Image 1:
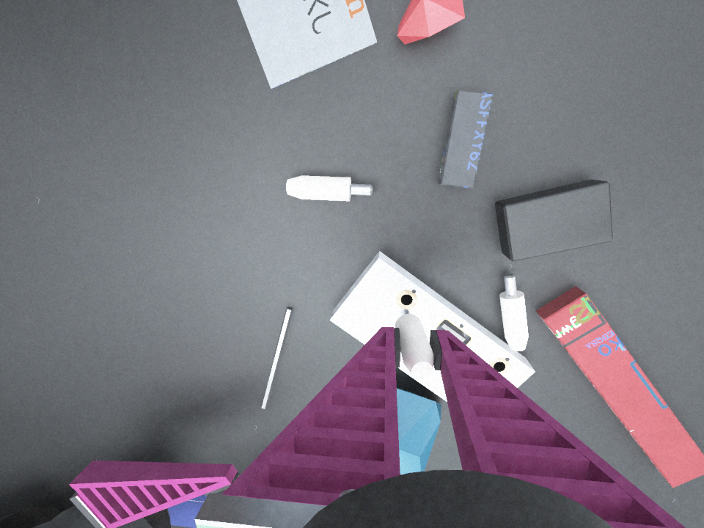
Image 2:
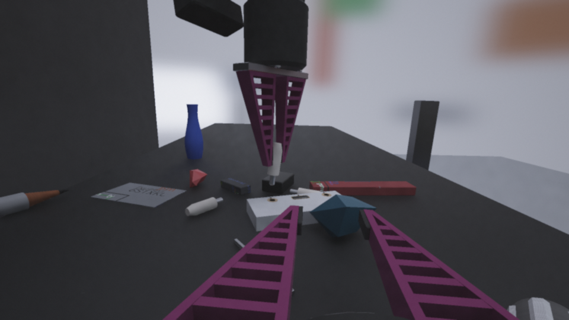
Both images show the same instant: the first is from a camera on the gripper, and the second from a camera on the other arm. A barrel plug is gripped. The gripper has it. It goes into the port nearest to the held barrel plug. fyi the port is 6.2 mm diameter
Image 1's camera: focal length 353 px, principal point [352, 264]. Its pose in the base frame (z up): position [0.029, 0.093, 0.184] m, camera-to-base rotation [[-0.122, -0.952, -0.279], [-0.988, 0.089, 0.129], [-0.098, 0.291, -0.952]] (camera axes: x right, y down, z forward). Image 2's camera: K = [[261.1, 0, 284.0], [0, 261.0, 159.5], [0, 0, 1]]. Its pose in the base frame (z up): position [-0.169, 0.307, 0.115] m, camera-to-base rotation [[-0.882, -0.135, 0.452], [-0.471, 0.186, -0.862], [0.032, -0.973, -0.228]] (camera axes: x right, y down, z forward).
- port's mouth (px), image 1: [406, 299]
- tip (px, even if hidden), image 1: [404, 313]
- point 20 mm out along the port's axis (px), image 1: [408, 316]
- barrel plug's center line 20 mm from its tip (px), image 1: [411, 336]
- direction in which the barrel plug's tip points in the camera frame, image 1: [-0.01, -0.35, 0.94]
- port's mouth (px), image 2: [272, 200]
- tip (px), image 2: [271, 184]
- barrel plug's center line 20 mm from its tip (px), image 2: [274, 165]
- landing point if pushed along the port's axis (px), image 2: [271, 200]
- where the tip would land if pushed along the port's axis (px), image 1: [403, 299]
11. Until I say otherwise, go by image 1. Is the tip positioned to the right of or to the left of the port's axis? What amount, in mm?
1.8 mm left
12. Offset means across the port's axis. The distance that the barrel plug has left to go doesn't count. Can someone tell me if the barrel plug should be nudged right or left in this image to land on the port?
It should be nudged right.
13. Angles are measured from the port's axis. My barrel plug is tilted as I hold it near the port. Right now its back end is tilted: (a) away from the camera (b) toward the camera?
a
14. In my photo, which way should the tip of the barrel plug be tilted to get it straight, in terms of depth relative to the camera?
Away from the camera
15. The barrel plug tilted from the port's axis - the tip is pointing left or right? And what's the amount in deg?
6° left
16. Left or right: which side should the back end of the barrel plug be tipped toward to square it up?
Left
